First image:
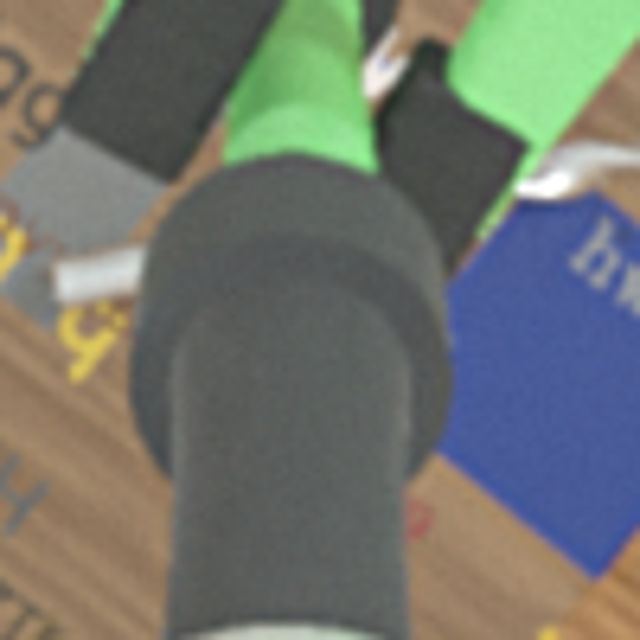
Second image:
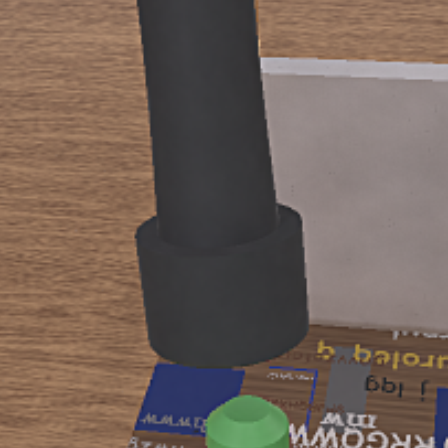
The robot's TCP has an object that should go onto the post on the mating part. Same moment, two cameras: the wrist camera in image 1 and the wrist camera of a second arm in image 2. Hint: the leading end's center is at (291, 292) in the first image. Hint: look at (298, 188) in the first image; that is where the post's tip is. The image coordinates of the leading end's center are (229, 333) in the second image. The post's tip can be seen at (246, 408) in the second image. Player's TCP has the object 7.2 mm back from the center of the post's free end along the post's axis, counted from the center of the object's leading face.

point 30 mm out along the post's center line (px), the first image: (300, 342)
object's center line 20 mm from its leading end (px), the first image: (289, 450)
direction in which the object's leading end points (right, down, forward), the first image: [0.02, -0.30, 0.95]
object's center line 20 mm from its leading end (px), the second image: (211, 153)
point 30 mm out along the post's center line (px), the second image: (237, 147)
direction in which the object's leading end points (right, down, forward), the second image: [0.08, 0.93, 0.37]
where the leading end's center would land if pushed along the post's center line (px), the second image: (231, 388)
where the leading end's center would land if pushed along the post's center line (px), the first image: (291, 257)

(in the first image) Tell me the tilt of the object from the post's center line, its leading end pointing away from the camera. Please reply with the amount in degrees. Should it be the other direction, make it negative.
-7

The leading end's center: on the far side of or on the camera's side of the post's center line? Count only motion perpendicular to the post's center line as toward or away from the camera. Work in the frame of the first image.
far side

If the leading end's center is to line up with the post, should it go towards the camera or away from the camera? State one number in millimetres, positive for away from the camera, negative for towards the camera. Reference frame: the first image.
-4.2

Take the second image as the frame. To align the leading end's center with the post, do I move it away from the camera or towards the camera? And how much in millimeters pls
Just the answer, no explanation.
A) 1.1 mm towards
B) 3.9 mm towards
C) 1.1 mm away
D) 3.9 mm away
B
